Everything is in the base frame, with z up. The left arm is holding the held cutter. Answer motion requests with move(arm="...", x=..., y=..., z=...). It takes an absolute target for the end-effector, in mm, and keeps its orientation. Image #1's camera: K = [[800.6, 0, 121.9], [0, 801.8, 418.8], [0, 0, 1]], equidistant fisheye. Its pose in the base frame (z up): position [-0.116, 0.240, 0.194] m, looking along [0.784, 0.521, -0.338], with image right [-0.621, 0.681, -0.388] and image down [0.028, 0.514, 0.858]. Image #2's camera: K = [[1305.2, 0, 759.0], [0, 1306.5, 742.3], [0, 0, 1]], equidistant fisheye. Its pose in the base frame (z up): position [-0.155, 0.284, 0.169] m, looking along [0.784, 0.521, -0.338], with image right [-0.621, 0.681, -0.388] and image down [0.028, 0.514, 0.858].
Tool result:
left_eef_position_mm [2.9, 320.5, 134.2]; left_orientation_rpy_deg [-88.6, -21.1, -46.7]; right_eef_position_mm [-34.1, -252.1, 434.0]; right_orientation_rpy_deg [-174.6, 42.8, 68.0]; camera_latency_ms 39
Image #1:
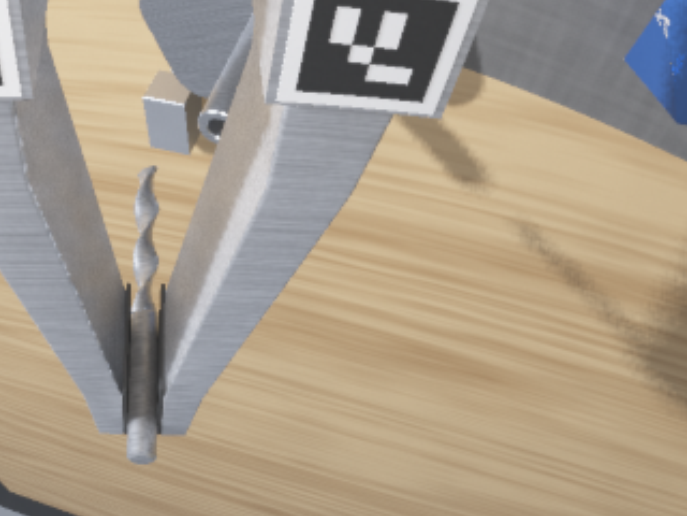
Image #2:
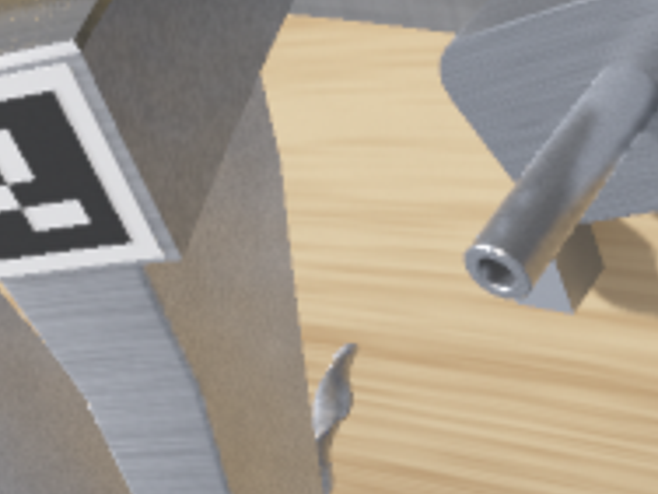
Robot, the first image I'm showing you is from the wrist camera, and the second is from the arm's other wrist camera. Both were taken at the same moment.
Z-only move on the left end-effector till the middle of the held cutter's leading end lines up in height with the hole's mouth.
move(arm="left", x=2.9, y=320.5, z=108.8)
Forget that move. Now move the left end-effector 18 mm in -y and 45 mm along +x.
move(arm="left", x=47.9, y=302.5, z=134.2)
